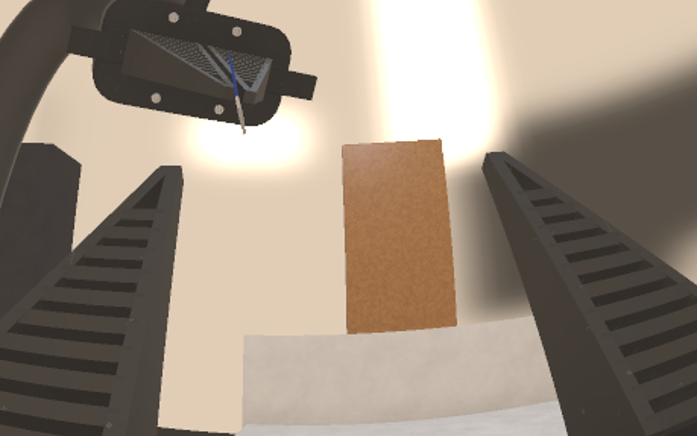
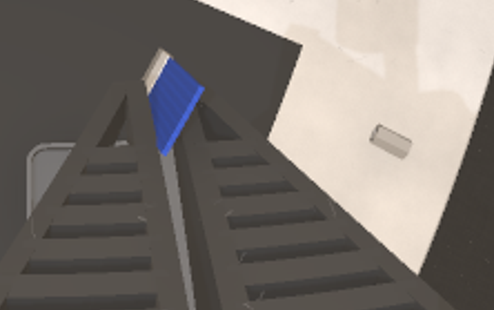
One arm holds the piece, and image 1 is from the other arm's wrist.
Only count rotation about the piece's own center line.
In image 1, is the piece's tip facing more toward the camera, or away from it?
Toward

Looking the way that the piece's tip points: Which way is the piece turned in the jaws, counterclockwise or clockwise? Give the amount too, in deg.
Clockwise, 30°

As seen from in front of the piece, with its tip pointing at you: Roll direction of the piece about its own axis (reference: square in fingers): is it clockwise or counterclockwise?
Counterclockwise

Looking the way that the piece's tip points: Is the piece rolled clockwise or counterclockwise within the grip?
Clockwise

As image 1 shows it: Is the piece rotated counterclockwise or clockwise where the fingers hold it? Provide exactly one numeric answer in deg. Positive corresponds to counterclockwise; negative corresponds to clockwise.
30
